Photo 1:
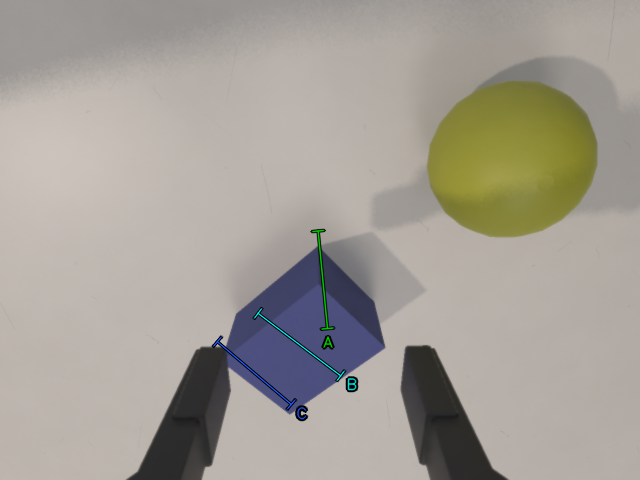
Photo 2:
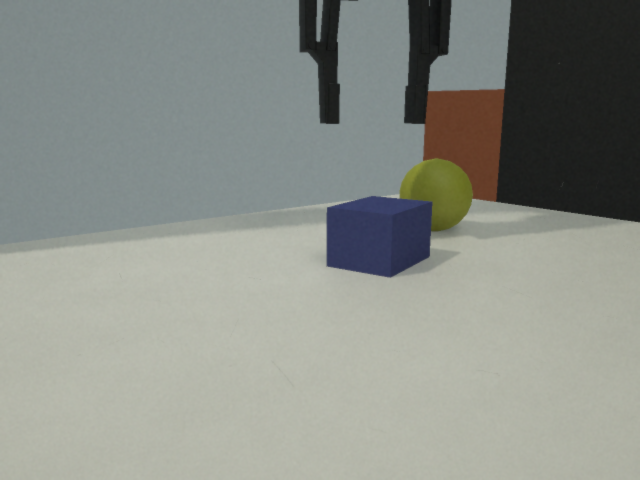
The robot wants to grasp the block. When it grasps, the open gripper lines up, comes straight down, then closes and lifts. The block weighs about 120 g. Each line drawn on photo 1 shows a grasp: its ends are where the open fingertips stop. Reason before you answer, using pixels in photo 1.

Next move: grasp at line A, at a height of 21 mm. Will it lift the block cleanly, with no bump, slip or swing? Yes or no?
Open fingertips: (318, 231) and (327, 328)
Way in: a finger hits the block at (309, 356).
Answer: No
